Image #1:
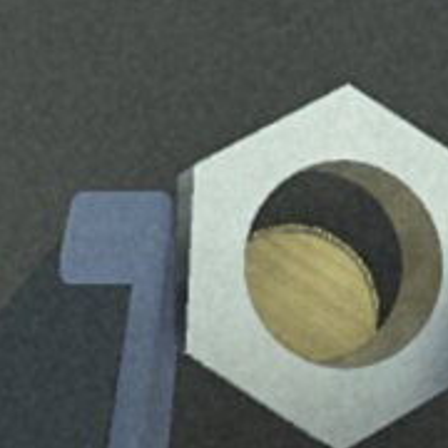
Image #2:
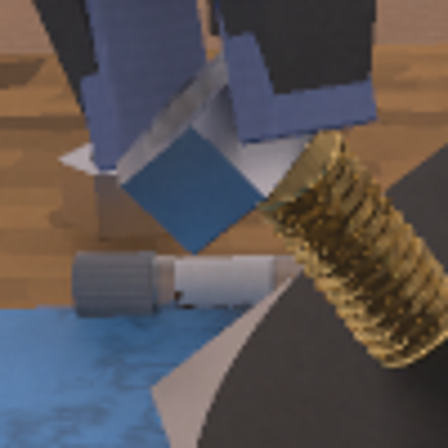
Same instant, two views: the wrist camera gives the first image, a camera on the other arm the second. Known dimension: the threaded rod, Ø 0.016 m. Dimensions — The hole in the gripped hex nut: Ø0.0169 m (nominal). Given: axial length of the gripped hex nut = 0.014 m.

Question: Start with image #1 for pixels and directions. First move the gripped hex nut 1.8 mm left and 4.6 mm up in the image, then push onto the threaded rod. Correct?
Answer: No. That move goes the wrong way. Tilt the gripped hex nut's tail end 10° left and 2° down in the image, pivoting on its leading end. Move the gripped hex nut 1.8 mm left and 4.6 mm down in the image. Then guide it straight on.

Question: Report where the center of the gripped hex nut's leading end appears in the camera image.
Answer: (313, 263)

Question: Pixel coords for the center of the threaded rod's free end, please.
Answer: (294, 313)

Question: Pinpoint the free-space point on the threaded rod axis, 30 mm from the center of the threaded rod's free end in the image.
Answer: (297, 342)

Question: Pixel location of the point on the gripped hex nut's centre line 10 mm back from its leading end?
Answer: (335, 263)

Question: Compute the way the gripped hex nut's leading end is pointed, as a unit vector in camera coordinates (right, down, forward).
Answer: [-0.16, 0.23, 0.96]

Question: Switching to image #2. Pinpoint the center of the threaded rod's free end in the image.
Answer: (293, 167)

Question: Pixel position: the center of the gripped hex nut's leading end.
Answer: (256, 177)

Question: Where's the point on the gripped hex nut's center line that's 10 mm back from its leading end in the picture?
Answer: (203, 125)

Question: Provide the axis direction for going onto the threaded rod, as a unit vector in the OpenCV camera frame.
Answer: [0.58, 0.68, 0.45]

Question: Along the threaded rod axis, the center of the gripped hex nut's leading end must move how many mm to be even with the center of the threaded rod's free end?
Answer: 2.6 mm

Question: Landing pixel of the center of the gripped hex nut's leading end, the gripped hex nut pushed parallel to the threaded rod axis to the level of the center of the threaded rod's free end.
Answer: (267, 191)

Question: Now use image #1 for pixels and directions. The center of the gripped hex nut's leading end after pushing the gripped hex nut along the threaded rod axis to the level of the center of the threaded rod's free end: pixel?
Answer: (312, 262)
